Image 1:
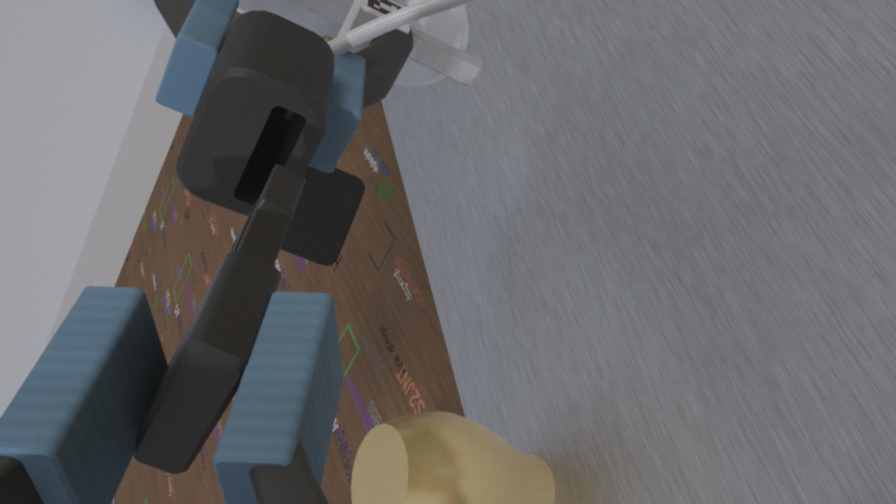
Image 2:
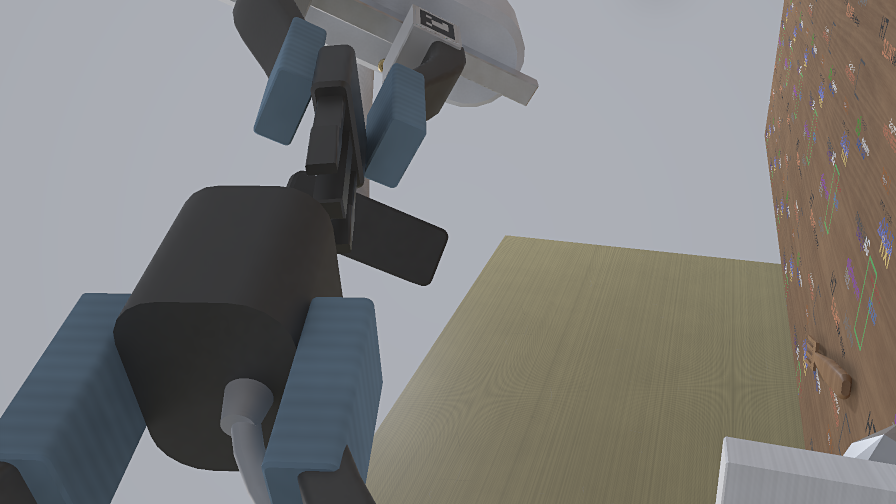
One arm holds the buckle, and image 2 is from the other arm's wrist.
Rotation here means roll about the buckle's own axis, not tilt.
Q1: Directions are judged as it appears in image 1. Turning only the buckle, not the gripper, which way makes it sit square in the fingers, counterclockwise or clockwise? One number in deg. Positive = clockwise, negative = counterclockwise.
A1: -31
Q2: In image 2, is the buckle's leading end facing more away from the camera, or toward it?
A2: toward
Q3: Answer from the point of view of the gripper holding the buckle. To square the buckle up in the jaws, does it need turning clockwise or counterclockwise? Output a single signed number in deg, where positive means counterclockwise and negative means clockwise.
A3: 31
